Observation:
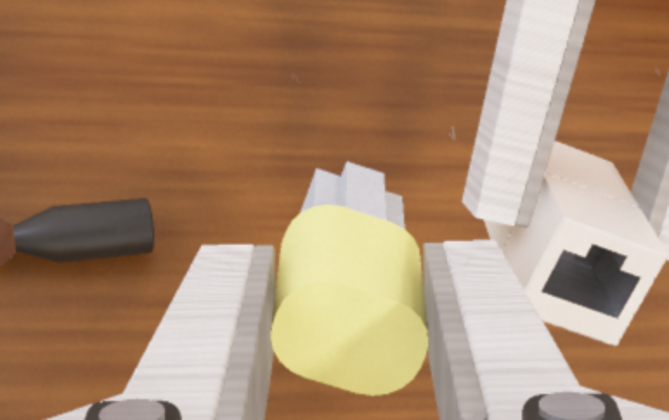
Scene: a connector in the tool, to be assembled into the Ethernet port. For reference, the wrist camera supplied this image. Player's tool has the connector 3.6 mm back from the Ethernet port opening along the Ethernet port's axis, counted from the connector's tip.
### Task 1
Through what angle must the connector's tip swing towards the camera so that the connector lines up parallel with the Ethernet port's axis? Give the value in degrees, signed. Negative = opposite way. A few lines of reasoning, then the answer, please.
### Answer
If it were straight, the connector would be seen about 24° from end-on
It's seen about 24° from end-on
Its rear end leans 24 - 24 = 0°
Answer: 0

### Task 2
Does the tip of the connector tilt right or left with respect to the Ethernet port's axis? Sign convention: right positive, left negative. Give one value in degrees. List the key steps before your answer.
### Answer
Tip at x=350, y=204
30 mm back along its center line: x=349, y=318
If it were straight, that would be at x=361, y=319
The difference has a component of 10.4 px left
At about 9.31 px/mm, that's 10.4 / 9.31 = 1.1 mm
Its rear end leans asin(1.1 / 30) = 2° that way, so its tip points right
Answer: +2

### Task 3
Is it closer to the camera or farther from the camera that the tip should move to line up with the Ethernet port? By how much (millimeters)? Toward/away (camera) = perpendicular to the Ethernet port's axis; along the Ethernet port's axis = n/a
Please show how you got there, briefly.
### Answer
Tip at x=350, y=204, Ethernet port at x=591, y=284
Gap along the axis ≈ 3.6 mm
Pushed straight in, it lands at x=349, y=192
Its miss has a component of 155.2 px closer to the camera
Scale that way ≈ 6.6 px/mm
Offset = 155.2 / 6.6 = 23.5 mm
Answer: farther, 23.5 mm

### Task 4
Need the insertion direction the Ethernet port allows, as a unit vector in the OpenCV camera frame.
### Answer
[-0.03, -0.44, 0.90]

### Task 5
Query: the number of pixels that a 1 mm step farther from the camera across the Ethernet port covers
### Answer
6.3

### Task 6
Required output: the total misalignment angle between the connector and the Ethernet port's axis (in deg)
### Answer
2°
